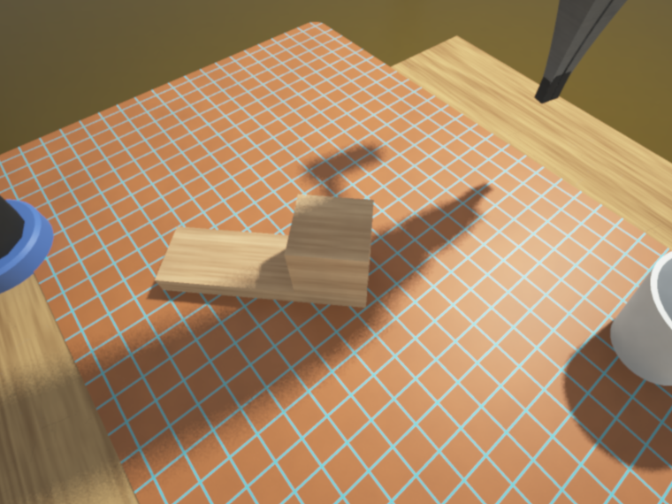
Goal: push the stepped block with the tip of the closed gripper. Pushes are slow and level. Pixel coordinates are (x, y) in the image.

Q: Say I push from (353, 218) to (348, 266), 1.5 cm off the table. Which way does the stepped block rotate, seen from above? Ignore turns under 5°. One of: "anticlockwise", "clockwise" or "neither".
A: clockwise
